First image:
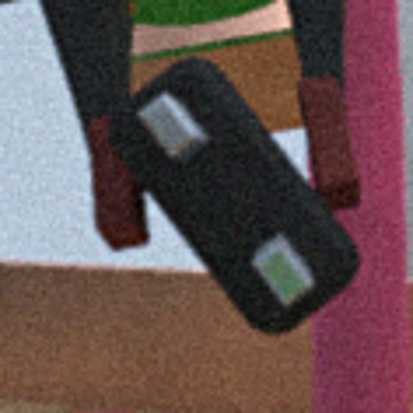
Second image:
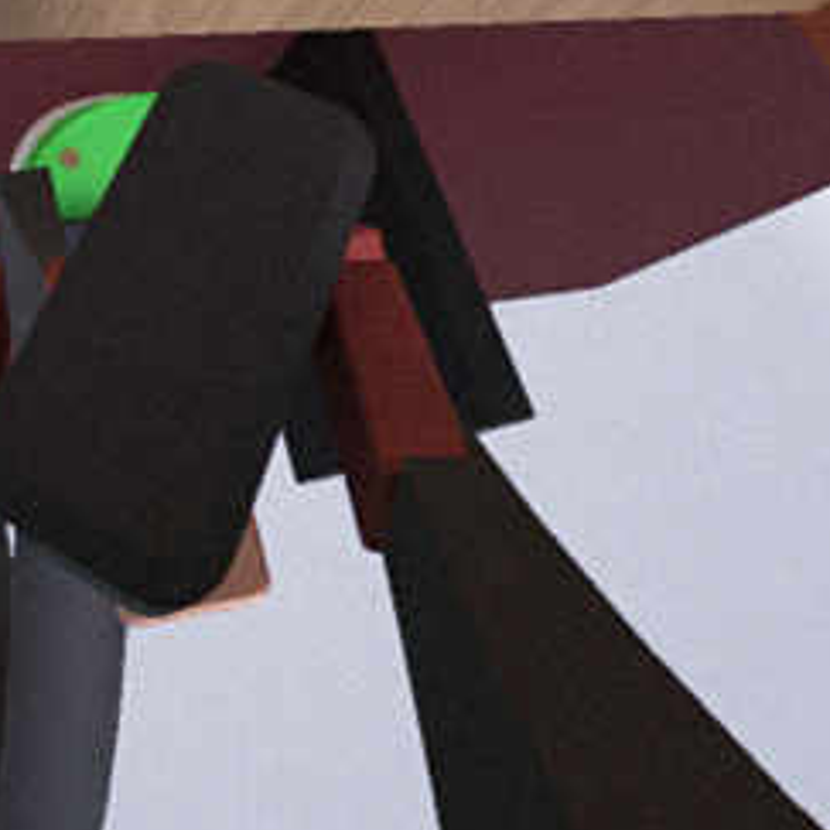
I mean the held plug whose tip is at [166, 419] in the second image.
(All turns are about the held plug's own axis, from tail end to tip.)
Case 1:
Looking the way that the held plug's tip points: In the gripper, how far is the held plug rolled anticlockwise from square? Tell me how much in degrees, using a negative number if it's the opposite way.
-27
